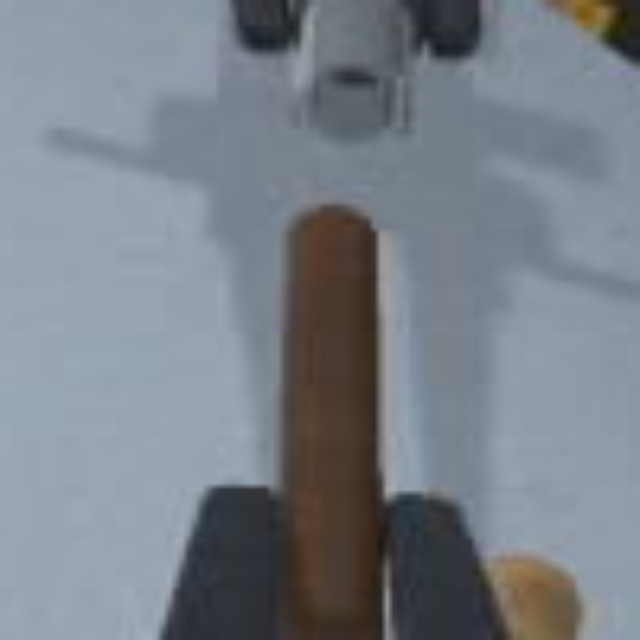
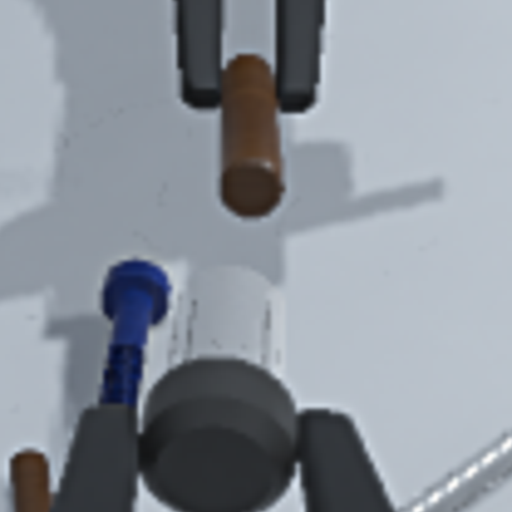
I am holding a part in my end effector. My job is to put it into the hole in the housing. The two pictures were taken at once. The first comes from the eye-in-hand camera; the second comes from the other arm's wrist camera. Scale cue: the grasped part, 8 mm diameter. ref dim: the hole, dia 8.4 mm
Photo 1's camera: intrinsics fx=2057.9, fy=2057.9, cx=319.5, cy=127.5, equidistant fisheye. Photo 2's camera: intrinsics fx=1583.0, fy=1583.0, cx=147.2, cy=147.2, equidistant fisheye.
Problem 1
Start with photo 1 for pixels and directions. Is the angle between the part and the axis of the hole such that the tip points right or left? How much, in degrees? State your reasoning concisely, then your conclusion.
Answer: Tip at (331, 236)
30 mm back along its center line: (329, 481)
If it were straight, that would be at (315, 444)
The difference has a component of 16.7 px right
At about 13.23 px/mm, that's 16.7 / 13.23 = 1.3 mm
Its back end leans asin(1.3 / 30) = 2° that way, so its tip points left
Answer: 2° left
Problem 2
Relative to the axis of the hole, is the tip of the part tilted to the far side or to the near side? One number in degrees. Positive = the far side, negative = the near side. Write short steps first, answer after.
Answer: If it were straight, the part would be seen about 32° from end-on
It's seen about 39° from end-on
Its back end leans 39 - 32 = 7° to the far side, so its tip points to the near side
Answer: -7
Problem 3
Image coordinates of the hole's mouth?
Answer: (352, 112)
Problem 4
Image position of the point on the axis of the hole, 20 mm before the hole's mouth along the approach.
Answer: (345, 216)
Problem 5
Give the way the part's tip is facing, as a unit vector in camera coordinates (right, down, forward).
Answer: [0.01, -0.58, 0.81]
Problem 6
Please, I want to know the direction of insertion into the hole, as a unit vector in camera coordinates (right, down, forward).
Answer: [0.04, -0.48, 0.88]
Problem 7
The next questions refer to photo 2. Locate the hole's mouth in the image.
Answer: (230, 311)
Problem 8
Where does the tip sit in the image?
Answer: (251, 190)
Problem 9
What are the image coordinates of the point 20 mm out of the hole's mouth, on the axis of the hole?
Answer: (239, 222)
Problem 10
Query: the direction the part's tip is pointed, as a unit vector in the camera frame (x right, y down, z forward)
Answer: [-0.05, 0.33, -0.94]
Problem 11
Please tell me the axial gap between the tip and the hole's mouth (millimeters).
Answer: 25.8
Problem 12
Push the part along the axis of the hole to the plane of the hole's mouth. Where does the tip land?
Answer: (241, 302)
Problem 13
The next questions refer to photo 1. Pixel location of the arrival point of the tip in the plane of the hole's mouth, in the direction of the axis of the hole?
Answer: (341, 100)
